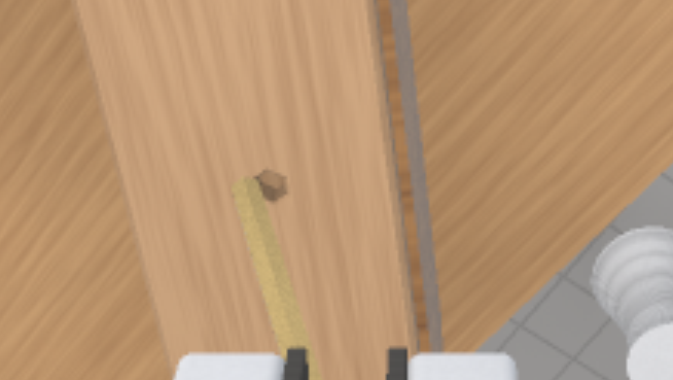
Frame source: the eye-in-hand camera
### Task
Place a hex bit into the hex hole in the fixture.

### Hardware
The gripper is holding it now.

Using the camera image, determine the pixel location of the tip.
(245, 188)
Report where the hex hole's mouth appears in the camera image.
(270, 188)
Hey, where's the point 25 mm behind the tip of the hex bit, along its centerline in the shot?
(285, 316)
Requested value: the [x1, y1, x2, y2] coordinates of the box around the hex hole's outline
[254, 172, 286, 203]
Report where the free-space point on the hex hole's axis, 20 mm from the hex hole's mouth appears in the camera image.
(252, 258)
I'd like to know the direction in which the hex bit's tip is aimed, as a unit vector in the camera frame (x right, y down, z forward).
[-0.28, -0.72, 0.63]
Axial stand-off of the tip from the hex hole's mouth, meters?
0.0040 m
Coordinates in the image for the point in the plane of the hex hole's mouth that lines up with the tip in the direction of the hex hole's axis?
(249, 175)
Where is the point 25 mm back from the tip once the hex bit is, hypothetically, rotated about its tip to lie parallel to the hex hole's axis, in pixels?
(218, 281)
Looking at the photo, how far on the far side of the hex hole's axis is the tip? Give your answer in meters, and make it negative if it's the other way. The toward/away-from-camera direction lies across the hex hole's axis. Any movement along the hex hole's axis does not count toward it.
-0.0010
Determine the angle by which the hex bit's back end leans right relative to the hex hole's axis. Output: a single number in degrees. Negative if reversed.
20
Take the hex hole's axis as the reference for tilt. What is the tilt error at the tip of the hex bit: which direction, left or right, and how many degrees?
Left, 20°
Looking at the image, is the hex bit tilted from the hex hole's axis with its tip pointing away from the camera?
no
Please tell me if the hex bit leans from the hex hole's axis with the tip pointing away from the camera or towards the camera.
towards
